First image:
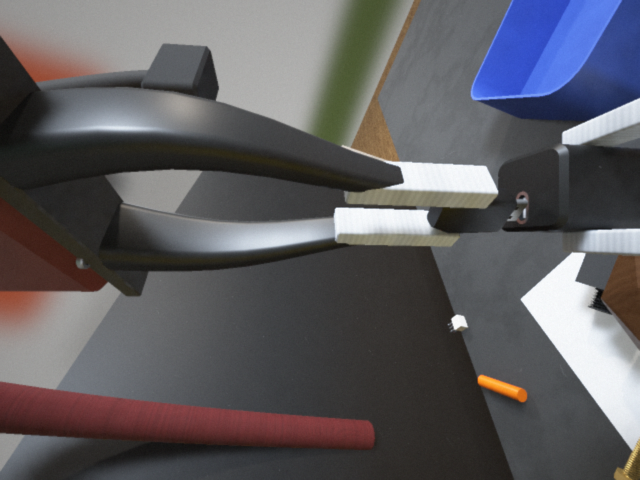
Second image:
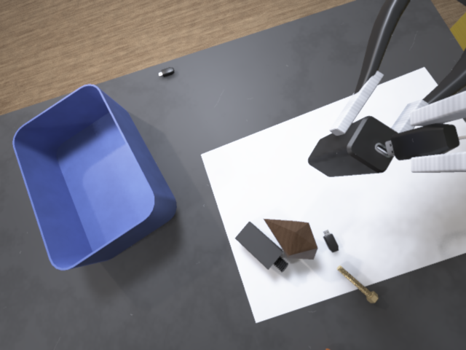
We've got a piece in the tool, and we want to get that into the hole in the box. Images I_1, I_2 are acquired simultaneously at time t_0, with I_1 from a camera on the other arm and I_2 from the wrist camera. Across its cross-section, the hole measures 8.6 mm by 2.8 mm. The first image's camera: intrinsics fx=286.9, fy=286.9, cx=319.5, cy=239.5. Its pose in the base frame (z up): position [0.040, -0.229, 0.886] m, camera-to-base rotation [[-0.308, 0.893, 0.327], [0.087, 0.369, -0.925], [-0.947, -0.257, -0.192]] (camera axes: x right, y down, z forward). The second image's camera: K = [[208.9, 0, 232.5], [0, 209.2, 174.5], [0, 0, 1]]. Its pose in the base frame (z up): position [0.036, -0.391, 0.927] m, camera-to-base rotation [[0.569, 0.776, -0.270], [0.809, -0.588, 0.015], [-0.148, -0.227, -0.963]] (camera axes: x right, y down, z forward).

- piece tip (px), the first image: (520, 210)
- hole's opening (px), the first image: (522, 207)
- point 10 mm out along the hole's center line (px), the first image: (494, 207)
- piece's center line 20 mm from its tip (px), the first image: (464, 211)
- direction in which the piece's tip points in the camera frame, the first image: [0.99, -0.04, 0.16]
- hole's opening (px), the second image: (383, 150)
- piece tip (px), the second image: (388, 149)
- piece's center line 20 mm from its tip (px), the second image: (425, 141)
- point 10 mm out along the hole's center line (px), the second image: (398, 146)
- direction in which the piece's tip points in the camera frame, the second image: [-0.08, 0.04, 1.00]
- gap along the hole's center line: 2 mm
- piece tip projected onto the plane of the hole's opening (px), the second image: (385, 149)
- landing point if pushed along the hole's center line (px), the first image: (524, 210)
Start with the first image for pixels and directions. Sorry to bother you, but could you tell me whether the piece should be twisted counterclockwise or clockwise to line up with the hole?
Counterclockwise
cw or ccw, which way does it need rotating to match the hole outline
ccw
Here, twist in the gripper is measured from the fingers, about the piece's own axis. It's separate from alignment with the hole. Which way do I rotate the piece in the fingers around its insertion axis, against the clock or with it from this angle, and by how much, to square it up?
With the clock, 13°
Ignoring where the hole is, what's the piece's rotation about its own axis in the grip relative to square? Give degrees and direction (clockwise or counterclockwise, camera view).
13° counterclockwise
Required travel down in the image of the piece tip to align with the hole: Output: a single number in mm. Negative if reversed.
-1
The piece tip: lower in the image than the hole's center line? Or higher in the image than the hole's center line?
lower
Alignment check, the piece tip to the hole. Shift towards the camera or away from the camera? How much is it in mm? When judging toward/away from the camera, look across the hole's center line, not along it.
1 mm away
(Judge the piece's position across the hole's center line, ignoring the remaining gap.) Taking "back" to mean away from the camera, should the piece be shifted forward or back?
back
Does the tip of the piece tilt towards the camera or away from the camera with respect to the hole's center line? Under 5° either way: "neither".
neither
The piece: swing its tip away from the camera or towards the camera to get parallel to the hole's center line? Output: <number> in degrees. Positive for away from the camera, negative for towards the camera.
-1
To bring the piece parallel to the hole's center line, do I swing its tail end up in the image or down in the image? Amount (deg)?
2° up
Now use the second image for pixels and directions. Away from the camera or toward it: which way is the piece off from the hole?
away
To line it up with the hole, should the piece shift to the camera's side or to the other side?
the camera's side
